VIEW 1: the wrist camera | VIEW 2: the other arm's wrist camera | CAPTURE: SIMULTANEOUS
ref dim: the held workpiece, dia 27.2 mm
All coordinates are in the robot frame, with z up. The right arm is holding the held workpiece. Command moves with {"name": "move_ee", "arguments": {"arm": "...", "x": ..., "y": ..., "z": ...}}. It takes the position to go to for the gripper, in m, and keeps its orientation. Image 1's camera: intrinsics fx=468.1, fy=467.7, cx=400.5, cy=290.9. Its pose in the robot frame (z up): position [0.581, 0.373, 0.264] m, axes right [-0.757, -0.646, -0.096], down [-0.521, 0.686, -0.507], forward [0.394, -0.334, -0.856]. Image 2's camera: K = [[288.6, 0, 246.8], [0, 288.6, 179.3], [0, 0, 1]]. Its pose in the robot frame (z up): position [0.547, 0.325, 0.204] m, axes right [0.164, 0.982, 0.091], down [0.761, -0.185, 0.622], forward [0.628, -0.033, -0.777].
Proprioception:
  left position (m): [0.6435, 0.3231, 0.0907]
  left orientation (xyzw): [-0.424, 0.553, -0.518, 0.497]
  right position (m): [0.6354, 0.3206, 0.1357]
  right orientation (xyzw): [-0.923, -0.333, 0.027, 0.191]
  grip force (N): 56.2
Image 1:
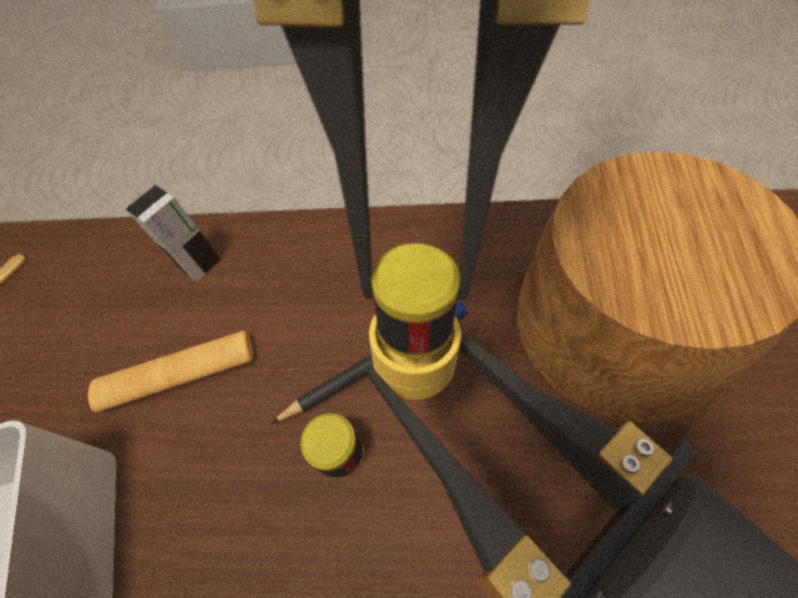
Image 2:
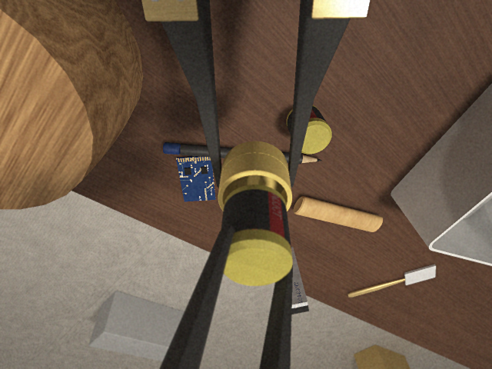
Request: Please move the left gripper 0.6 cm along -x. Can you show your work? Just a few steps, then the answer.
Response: Now at [0.6435, 0.3231, 0.0907]
Move by [-0.0060, 0.0000, 0.0000]
x: 0.6435 - 0.0060 = 0.6375
y: 0.3231 + 0.0000 = 0.3231
z: 0.0907 + 0.0000 = 0.0907
Answer: {"name": "move_ee", "arguments": {"arm": "left", "x": 0.6375, "y": 0.3231, "z": 0.0907}}
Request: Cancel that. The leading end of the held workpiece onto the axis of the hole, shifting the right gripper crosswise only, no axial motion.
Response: {"name": "move_ee", "arguments": {"arm": "right", "x": 0.6354, "y": 0.3206, "z": 0.1357}}
